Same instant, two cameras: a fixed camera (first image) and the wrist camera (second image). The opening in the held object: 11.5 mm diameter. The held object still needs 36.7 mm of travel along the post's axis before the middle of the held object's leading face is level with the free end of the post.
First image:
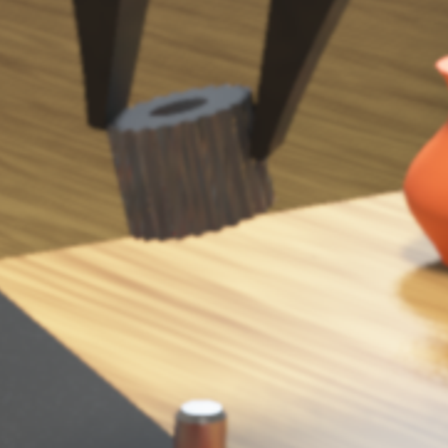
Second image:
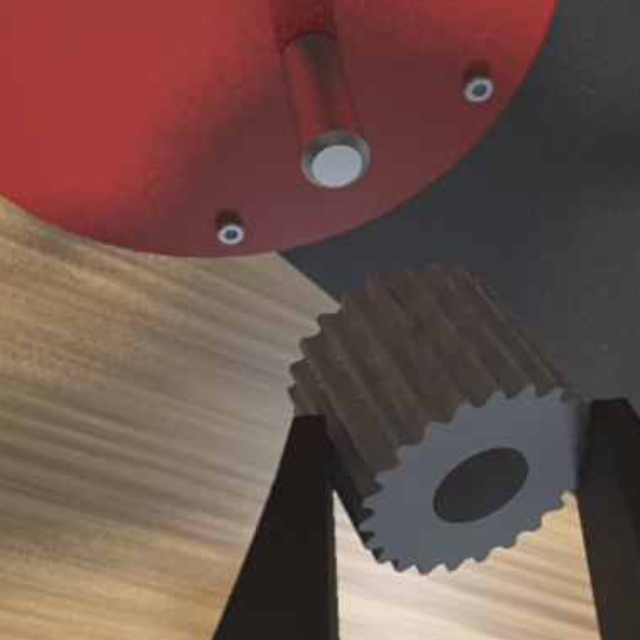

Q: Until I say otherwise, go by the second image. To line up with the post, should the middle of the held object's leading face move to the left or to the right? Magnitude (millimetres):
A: 1.4 mm left
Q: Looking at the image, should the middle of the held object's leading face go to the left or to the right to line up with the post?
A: left
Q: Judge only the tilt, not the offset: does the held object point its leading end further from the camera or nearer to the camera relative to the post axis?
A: further
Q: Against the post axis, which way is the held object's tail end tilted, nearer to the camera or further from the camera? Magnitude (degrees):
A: 2 degrees nearer
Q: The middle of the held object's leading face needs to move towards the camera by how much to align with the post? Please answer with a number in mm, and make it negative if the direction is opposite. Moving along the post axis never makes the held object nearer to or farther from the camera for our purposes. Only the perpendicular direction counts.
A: 2.5
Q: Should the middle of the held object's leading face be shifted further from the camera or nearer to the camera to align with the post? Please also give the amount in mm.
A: 2.5 mm nearer
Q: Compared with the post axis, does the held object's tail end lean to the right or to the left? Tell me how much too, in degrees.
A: 14 degrees right
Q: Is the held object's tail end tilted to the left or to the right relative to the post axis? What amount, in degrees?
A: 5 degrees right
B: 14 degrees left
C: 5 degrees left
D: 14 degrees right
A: D
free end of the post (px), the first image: (201, 407)
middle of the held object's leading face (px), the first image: (202, 217)
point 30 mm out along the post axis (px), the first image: (207, 254)
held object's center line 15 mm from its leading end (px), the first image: (186, 142)
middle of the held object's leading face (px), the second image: (396, 358)
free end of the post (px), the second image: (337, 165)
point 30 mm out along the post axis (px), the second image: (372, 309)
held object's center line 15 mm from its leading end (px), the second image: (451, 441)
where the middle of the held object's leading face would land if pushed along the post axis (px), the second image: (349, 176)
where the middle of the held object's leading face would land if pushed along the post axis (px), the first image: (195, 403)
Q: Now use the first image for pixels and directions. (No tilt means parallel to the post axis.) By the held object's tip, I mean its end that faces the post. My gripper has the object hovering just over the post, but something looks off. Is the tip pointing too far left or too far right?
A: Too far right.
